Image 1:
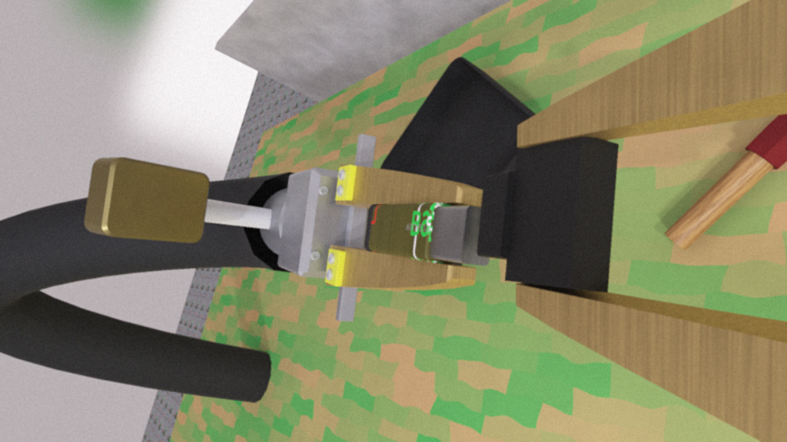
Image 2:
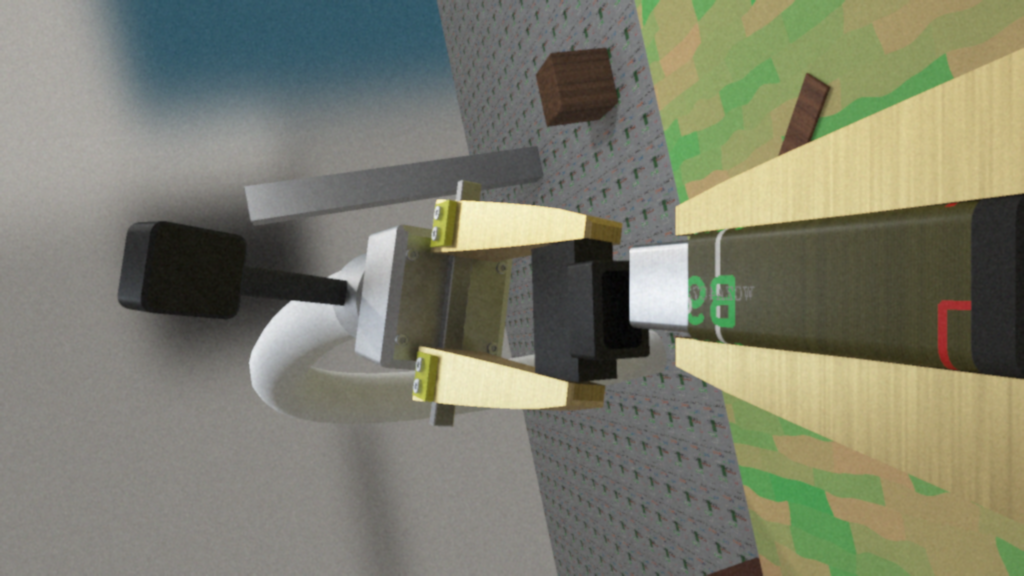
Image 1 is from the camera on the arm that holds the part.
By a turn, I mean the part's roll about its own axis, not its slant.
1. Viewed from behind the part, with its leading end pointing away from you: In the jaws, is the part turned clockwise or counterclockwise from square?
Clockwise
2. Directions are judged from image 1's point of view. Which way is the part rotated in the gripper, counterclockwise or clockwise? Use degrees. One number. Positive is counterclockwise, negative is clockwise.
-8
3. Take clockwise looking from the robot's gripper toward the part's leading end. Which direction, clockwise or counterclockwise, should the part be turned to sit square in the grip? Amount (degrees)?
Counterclockwise, 8 deg
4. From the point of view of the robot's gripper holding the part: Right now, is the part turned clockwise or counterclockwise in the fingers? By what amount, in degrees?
Clockwise, 8 deg
